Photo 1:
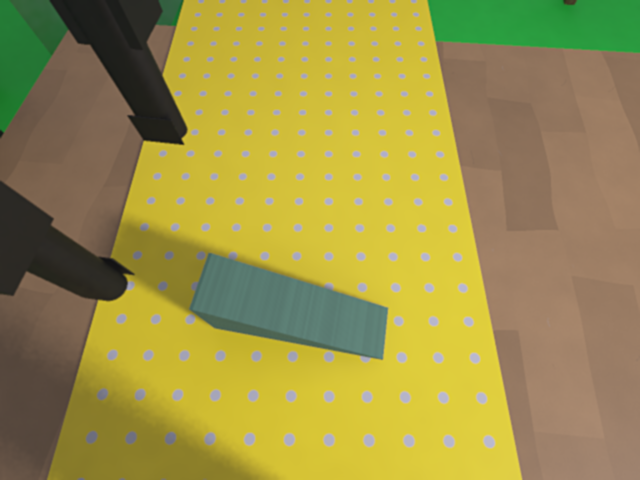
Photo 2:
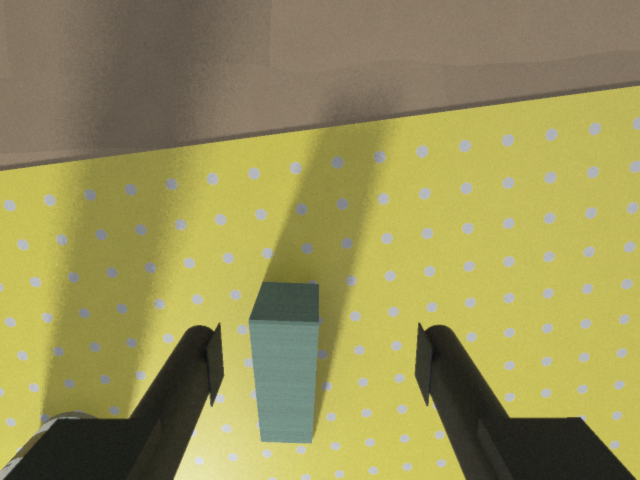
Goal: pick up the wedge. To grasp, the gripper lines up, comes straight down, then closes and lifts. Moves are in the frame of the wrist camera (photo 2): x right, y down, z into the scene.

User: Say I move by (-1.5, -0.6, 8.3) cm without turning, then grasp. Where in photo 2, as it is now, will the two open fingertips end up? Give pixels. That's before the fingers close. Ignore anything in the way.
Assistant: (231, 297) and (352, 297)

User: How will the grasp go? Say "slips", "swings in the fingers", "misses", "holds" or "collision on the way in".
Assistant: holds
